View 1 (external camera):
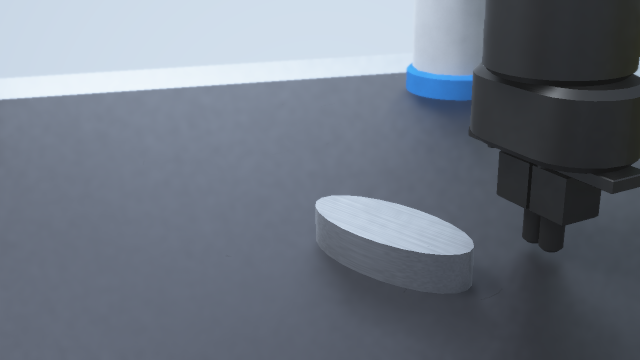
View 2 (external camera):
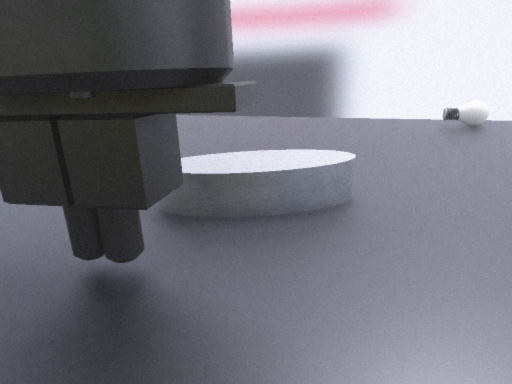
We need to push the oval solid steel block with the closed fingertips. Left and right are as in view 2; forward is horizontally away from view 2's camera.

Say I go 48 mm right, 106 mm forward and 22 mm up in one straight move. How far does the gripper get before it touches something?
About 39 mm
